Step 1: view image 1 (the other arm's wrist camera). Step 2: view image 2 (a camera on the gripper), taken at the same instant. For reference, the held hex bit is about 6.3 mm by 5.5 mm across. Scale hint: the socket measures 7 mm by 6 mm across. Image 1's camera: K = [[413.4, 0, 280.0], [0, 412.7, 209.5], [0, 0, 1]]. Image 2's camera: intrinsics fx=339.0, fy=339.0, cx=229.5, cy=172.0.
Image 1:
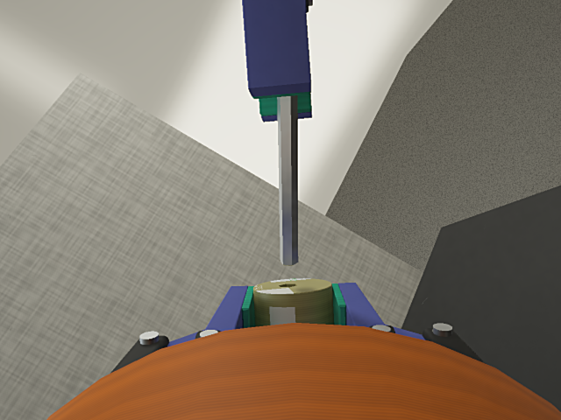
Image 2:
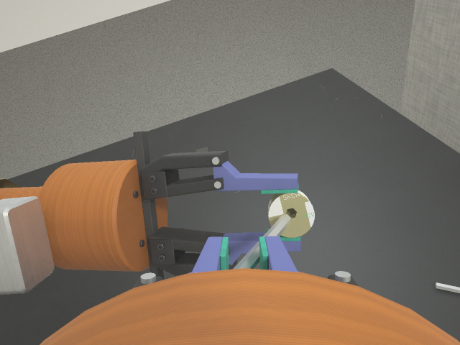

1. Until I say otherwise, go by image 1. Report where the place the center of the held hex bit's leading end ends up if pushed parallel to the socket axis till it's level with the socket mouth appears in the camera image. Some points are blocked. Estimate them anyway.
(290, 287)

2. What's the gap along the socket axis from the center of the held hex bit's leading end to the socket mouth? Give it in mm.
8.5 mm

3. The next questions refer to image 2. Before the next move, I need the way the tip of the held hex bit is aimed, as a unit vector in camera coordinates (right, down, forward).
[0.42, -0.20, 0.89]

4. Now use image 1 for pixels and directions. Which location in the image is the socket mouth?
(288, 285)

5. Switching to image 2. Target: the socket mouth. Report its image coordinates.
(291, 213)

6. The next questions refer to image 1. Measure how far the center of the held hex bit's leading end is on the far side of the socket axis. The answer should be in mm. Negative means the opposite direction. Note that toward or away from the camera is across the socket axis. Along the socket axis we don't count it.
-3.5

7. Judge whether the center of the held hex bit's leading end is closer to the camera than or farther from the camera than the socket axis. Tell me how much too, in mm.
Closer, 3.5 mm

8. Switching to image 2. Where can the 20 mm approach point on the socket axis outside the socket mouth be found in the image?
(294, 222)

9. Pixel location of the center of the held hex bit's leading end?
(286, 218)

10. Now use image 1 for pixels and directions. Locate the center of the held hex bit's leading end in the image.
(289, 262)

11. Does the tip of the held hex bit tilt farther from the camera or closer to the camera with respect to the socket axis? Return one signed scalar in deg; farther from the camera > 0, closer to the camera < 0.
19

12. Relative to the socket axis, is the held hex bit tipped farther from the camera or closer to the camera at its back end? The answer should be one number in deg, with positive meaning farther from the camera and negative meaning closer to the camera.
-19

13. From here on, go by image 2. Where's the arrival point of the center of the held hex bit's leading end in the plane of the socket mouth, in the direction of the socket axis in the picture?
(285, 215)

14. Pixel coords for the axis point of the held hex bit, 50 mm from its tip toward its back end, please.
(256, 254)

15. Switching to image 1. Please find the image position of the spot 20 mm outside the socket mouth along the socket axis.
(284, 229)

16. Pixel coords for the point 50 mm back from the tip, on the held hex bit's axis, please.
(287, 115)

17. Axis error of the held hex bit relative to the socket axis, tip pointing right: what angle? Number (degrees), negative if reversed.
-2

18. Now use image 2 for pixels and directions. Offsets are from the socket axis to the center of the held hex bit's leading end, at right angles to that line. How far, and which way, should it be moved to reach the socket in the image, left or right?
3.6 mm right

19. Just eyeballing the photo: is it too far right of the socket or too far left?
It's too far left.
